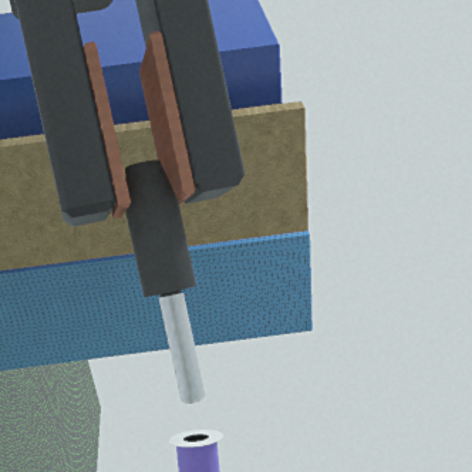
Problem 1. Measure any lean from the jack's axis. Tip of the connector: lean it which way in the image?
Left
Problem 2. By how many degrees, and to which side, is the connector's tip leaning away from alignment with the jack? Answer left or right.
7 degrees, right
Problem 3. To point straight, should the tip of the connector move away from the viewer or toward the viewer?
away
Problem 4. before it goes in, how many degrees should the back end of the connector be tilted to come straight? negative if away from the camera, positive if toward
+3°
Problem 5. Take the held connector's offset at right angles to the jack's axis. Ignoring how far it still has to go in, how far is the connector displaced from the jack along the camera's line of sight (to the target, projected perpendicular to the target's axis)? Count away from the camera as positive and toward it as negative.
-2 mm
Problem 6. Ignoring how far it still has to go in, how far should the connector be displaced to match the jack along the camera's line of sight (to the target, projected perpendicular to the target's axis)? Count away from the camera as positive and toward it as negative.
+2 mm
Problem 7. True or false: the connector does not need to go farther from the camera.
False
